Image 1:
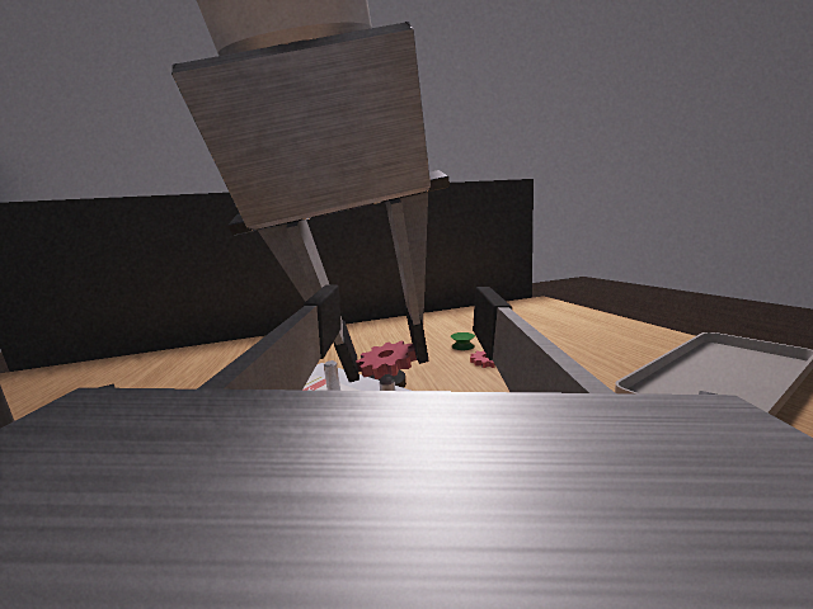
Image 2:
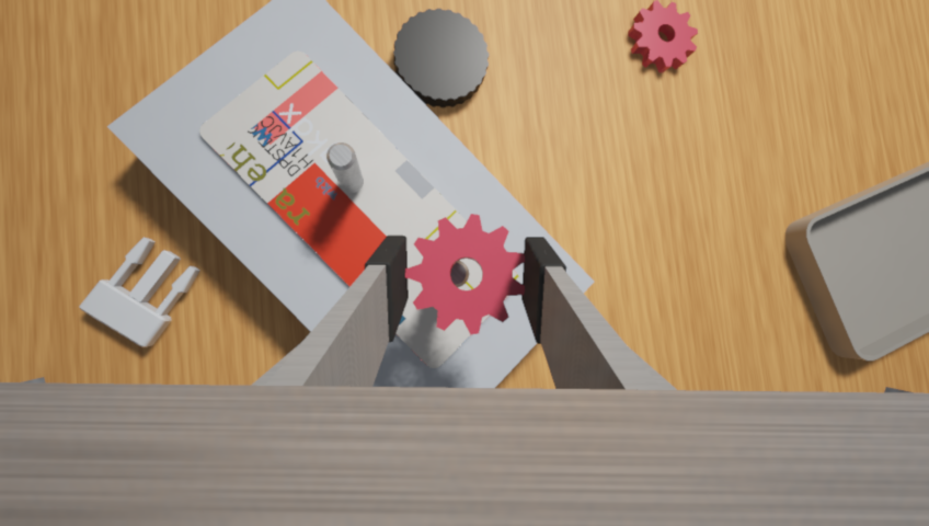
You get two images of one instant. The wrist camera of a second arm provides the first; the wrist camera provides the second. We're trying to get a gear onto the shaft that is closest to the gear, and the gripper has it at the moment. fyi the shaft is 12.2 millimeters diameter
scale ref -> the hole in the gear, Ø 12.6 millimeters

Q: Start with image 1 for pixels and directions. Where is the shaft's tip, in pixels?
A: (386, 379)
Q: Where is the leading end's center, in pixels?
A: (388, 363)
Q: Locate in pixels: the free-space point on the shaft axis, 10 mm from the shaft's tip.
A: (385, 367)
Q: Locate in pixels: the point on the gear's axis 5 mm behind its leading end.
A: (386, 357)
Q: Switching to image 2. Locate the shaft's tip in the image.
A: (455, 273)
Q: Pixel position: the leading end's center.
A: (466, 274)
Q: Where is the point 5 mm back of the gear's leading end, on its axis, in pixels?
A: (466, 273)
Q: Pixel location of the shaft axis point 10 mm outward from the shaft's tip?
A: (458, 271)
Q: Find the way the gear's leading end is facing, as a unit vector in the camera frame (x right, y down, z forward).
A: [0.00, 0.08, 1.00]
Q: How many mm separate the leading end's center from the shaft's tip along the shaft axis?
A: 14 mm
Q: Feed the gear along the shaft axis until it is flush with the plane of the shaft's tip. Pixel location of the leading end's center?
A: (461, 276)
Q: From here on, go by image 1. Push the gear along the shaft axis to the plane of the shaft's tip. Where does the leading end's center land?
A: (389, 380)
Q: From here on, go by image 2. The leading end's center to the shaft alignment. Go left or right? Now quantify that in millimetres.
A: 3 mm left
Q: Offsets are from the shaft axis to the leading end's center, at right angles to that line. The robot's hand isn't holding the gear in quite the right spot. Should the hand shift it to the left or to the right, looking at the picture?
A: It should shift it to the left.
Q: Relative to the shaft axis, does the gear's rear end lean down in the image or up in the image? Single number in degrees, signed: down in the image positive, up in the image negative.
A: 0.7
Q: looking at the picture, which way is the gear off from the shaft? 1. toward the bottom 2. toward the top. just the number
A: 1
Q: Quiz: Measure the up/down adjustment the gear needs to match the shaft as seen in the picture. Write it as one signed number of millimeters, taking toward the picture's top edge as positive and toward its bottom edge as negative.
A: +1 mm
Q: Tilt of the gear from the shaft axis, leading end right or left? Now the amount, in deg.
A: 8.2° right
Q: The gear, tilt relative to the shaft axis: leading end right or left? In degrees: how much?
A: 8.2° right
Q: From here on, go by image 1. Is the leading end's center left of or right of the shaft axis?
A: Right
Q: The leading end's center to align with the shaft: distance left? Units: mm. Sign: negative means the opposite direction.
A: 3
